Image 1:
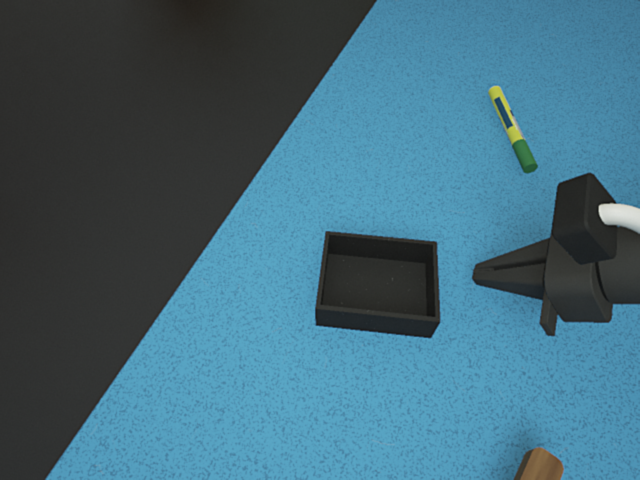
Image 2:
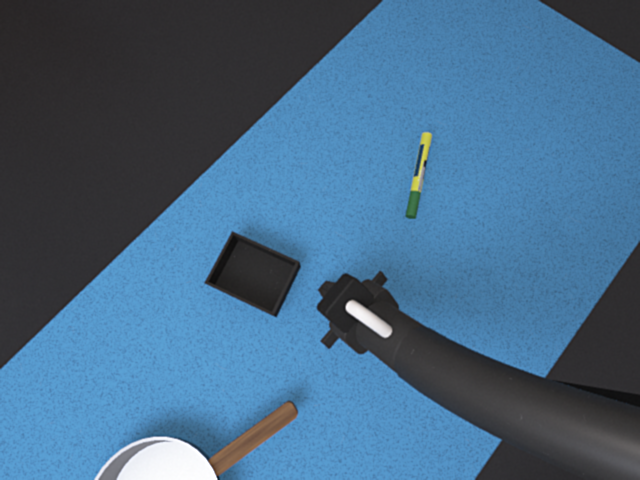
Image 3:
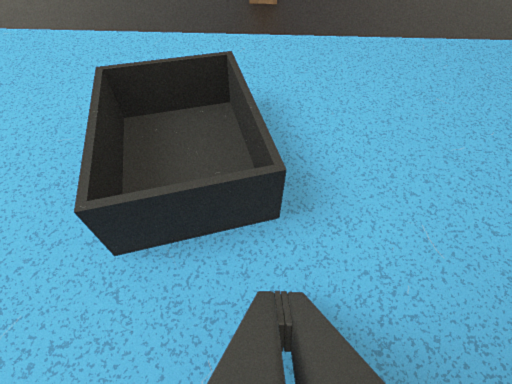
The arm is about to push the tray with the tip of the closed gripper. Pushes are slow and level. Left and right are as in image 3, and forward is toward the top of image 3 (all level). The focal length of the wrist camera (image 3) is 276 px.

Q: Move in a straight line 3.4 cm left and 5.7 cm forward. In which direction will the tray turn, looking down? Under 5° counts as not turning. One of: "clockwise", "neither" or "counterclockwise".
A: neither

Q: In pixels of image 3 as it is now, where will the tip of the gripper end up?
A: [207, 187]

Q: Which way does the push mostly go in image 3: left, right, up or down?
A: up
